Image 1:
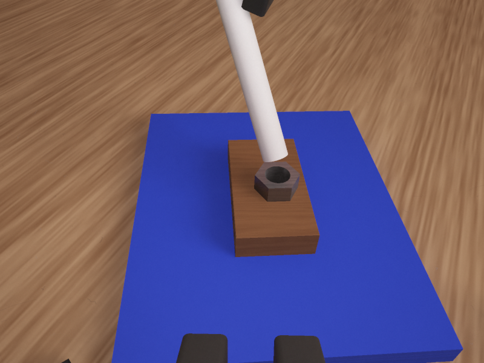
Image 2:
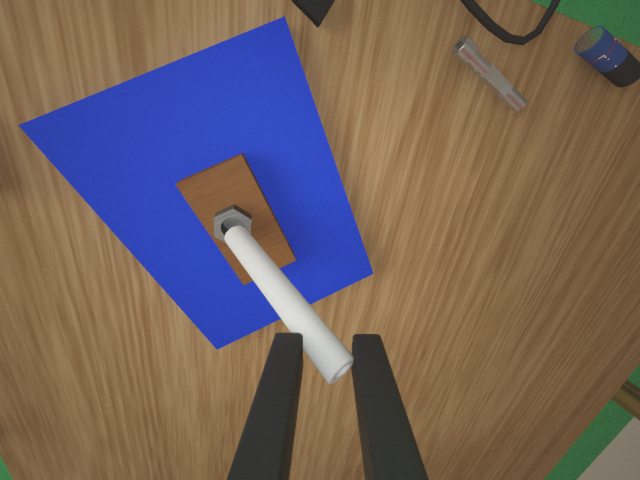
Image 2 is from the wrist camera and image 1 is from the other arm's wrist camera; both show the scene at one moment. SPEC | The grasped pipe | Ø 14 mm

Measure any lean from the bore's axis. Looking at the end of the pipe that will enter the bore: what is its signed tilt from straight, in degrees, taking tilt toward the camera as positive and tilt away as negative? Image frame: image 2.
11°

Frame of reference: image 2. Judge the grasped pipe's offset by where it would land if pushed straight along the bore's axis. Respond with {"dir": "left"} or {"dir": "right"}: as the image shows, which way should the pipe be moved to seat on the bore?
{"dir": "left"}

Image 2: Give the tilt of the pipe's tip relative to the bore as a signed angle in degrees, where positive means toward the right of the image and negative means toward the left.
-29°

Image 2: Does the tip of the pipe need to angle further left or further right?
Further right

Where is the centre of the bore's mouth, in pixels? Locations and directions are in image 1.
(277, 174)

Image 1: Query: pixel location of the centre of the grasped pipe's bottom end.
(275, 157)

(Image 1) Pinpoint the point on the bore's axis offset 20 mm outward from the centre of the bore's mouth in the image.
(280, 145)

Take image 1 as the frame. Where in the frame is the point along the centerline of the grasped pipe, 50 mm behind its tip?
(249, 64)

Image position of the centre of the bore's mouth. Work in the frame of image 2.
(232, 228)

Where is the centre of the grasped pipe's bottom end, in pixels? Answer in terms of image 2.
(236, 235)

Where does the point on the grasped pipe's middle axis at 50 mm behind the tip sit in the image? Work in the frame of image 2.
(280, 292)

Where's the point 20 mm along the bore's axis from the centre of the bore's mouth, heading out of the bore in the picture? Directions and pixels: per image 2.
(230, 240)

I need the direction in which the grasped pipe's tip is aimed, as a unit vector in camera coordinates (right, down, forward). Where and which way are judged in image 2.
[-0.62, -0.57, 0.55]

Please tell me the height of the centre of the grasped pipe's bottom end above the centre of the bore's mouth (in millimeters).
11 mm

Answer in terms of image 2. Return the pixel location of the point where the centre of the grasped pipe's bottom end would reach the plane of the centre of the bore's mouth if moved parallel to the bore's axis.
(236, 228)

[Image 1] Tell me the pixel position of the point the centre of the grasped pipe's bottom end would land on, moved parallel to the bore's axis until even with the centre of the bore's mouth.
(273, 172)

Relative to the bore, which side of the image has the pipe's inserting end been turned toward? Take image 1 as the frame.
Right

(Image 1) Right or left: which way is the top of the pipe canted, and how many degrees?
Left, 21 degrees

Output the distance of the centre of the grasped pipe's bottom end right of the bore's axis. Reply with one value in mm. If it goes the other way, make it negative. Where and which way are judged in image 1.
-2
